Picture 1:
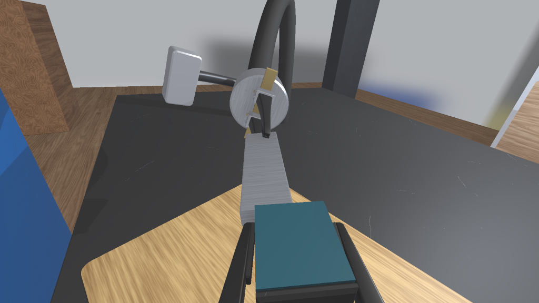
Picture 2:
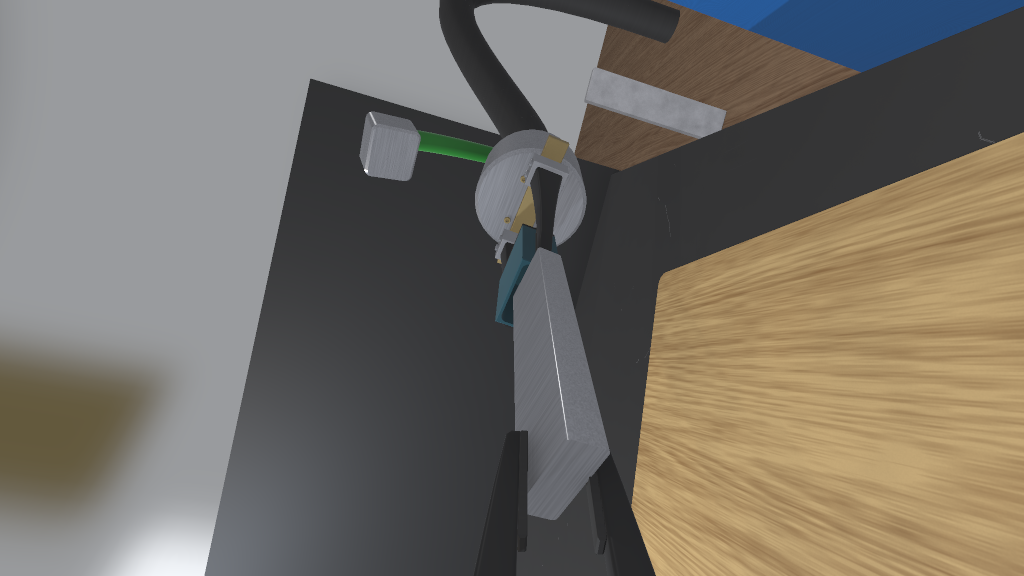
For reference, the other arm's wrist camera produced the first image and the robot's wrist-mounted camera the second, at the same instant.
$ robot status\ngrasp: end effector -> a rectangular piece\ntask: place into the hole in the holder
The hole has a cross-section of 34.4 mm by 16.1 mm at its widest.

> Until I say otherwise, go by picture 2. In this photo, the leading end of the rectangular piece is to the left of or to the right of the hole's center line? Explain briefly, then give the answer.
Tip at [536, 277], hole at [526, 297]
Gap along the axis ≈ 0.5 mm
Pushed straight in, it lands at [536, 277]
Its miss has a component of 10.1 px to the right
Scale that way ≈ 2.08 px/mm
Offset = 10.1 / 2.08 = 4.9 mm
=> right
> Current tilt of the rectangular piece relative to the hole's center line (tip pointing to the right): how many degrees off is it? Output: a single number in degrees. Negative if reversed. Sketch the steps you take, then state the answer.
Tip at [536, 277]
50 mm back along its center line: [544, 344]
If it were straight, that would be at [539, 343]
The difference has a component of 4.4 px to the right
At about 2.74 px/mm, that's 4.4 / 2.74 = 1.6 mm
Its tail end leans asin(1.6 / 50) = 2° that way, so its tip points to the left
=> -2
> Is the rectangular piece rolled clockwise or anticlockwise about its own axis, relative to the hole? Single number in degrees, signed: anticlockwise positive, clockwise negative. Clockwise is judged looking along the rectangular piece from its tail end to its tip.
-3
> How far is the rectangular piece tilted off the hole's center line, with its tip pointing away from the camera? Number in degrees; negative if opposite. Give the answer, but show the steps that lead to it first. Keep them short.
If it were straight, the rectangular piece would be seen about 28° from end-on
It's seen about 29° from end-on
Its tail end leans 29 - 28 = 1° further from the camera, so its tip points nearer to the camera
=> -1
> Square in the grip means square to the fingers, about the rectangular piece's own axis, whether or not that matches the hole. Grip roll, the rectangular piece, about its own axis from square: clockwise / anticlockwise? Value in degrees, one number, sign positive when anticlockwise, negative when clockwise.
-23
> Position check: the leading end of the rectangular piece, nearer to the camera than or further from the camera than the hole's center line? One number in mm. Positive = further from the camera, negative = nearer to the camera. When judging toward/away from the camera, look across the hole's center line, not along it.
-11.1
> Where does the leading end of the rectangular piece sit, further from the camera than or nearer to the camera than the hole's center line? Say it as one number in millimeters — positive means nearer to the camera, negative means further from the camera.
11.1
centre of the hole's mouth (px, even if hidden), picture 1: [288, 215]
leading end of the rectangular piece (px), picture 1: [267, 216]
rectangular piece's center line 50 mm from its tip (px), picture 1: [263, 168]
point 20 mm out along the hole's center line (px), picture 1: [284, 191]
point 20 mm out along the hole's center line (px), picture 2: [527, 321]
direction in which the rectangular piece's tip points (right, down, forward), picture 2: [-0.03, -0.48, 0.87]
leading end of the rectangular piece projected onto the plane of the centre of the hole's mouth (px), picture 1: [267, 216]
